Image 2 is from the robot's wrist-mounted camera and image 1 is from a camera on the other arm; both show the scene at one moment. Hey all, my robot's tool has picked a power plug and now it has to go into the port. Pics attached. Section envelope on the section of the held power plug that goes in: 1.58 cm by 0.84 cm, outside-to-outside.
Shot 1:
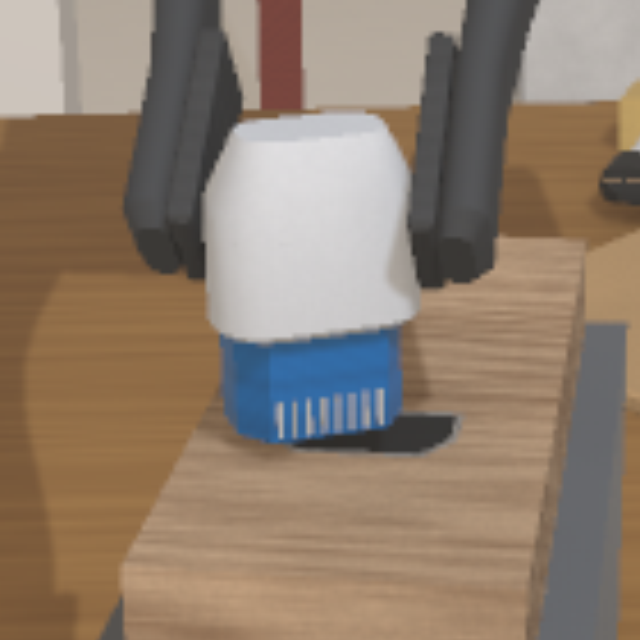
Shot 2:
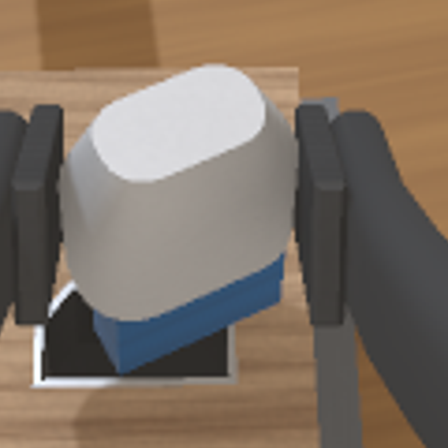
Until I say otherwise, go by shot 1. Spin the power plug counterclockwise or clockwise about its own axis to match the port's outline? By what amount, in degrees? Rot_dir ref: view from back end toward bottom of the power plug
clockwise, 26°
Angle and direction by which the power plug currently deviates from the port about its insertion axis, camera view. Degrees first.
26° counterclockwise
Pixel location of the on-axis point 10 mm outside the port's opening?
(362, 331)
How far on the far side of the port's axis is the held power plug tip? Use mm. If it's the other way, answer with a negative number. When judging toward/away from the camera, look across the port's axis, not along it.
-1.4
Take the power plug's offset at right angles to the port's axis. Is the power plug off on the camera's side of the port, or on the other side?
the camera's side
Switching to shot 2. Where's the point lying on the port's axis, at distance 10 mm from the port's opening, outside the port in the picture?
(131, 275)
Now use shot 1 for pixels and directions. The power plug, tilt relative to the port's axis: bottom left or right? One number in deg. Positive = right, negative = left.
1
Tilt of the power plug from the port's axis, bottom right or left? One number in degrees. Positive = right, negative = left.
1
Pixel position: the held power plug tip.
(317, 420)
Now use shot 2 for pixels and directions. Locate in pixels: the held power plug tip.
(179, 301)
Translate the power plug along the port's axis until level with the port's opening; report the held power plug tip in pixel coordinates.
(179, 311)
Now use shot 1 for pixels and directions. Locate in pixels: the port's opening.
(363, 431)
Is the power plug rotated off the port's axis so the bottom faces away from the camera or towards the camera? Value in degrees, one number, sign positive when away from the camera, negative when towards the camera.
-1
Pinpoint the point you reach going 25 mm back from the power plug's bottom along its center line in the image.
(310, 160)
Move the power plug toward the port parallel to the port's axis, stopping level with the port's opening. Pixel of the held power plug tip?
(318, 438)
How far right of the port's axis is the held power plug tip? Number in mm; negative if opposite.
-4.2
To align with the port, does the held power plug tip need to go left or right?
right
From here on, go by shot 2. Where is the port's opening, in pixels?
(135, 333)
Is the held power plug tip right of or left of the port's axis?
right
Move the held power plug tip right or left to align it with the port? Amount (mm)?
left, 4.0 mm
